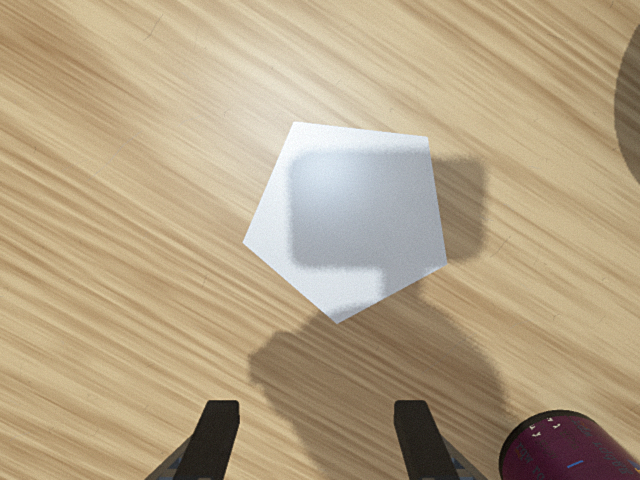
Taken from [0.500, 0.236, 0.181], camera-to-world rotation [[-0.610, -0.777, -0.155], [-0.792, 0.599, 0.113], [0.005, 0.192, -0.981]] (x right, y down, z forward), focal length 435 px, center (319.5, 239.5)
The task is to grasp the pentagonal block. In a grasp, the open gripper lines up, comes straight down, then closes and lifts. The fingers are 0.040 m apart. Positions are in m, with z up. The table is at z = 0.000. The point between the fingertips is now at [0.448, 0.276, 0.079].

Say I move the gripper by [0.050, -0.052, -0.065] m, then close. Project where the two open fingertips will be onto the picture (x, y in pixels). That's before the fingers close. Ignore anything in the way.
[292, 140] and [399, 140]

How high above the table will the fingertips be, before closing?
0.014 m

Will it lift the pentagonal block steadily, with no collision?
No
